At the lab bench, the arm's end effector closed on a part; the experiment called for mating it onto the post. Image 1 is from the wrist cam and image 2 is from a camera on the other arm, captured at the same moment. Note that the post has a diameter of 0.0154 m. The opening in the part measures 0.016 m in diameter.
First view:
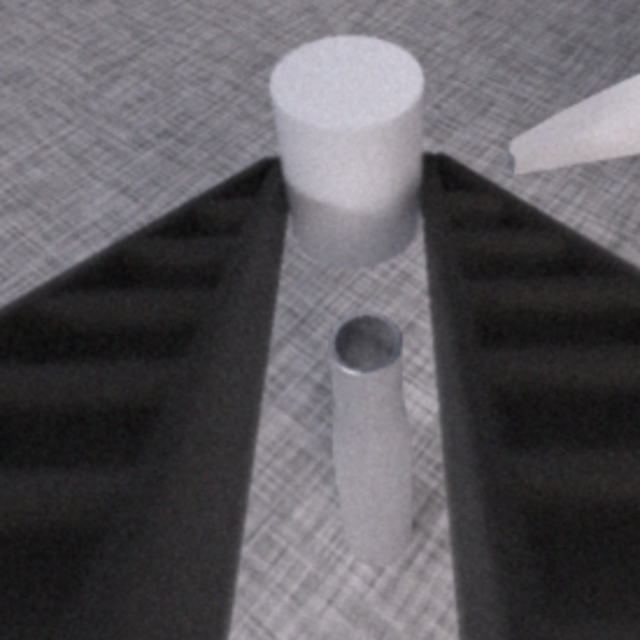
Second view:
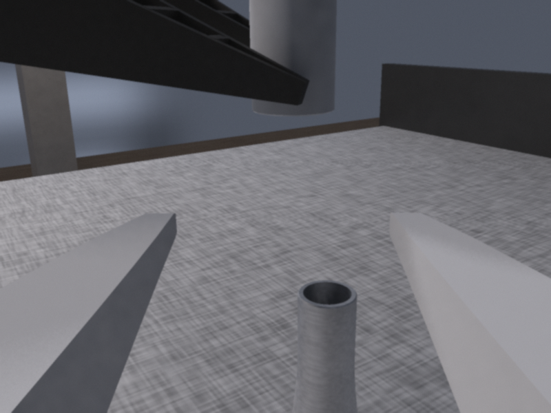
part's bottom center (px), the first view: x=356, y=219
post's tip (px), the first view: x=365, y=341
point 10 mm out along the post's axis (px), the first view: x=363, y=312
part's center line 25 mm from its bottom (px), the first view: x=347, y=90
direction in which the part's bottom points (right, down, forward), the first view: [0.00, 0.70, 0.72]
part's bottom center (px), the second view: x=293, y=110
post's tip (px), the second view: x=327, y=292
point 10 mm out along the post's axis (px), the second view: x=327, y=257
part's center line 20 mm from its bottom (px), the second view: x=293, y=20
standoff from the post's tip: 47.0 mm
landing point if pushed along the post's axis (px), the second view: x=293, y=289
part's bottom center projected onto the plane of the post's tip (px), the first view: x=367, y=379
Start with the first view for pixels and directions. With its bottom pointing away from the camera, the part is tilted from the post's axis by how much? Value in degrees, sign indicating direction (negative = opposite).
0
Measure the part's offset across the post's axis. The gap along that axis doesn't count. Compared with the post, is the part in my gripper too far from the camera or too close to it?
It's too close to the camera.
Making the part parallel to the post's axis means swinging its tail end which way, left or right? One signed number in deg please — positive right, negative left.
0
